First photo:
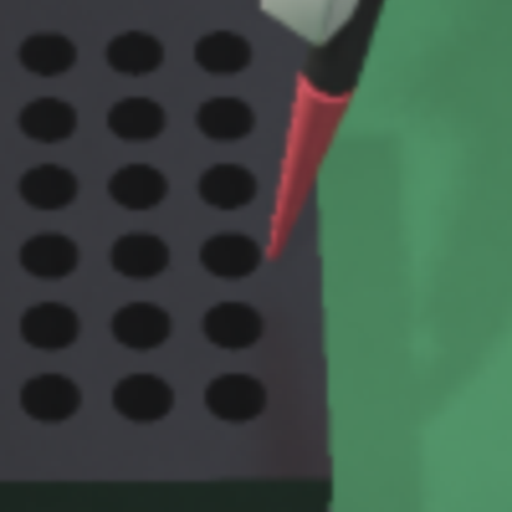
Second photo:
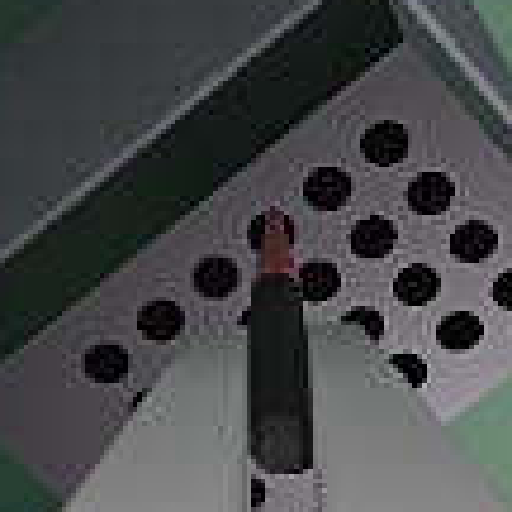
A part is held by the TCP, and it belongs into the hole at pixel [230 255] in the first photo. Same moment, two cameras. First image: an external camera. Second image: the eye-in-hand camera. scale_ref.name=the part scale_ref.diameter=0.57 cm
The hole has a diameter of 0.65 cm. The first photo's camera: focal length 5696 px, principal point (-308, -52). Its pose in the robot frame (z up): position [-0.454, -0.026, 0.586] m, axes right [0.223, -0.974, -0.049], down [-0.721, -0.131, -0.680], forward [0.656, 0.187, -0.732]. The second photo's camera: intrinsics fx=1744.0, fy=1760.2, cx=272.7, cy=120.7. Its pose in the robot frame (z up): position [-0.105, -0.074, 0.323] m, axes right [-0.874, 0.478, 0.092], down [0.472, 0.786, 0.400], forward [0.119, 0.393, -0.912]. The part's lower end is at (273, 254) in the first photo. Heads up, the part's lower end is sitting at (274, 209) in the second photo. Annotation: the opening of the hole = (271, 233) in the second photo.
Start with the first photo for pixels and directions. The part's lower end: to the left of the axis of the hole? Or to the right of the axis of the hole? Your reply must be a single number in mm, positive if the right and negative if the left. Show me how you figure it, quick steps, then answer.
Tip at (273, 254), hole at (230, 255)
Gap along the axis ≈ 4.4 mm
Pushed straight in, it lands at (272, 281)
Its miss has a component of 43.1 px to the right
Scale that way ≈ 9.54 px/mm
Offset = 43.1 / 9.54 = 4.5 mm
=> 4.5

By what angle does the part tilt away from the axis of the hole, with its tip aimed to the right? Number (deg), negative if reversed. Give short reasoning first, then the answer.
Tip at (273, 254)
30 mm back along its center line: (331, 72)
If it were straight, that would be at (281, 63)
The difference has a component of 49.9 px to the right
At about 10.0 px/mm, that's 49.9 / 10.0 = 5.0 mm
Its back end leans asin(5.0 / 30) = 10° that way, so its tip points to the left
=> -10

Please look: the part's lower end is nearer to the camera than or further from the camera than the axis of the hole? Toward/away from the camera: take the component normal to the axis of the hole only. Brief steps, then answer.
The first photo: tip at (273, 254), hole at (230, 255)
The second photo: tip at (274, 209), hole at (271, 233)
Let g be the gap along the axis, d the offset away from the first photo's camera, and s the offset to the right in the first photo
s ≈ 4.5 mm
In the first photo it looks 0.2 mm out along the axis: 0.64 g + 0.77 d = 0.2
In the second photo it looks 1.0 mm across the axis (right is positive): -0.9 d - 0.44 s = 1.0
Solving: g = 4.3 mm, d = -3.3 mm
=> nearer
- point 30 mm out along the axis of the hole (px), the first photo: (236, 66)
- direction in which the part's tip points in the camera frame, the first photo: [-0.12, 0.65, 0.75]
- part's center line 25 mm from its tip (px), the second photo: (276, 279)
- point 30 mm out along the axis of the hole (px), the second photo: (295, 354)
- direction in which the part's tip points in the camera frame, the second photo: [-0.01, -0.26, 0.96]
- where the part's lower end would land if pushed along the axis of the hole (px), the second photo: (271, 194)
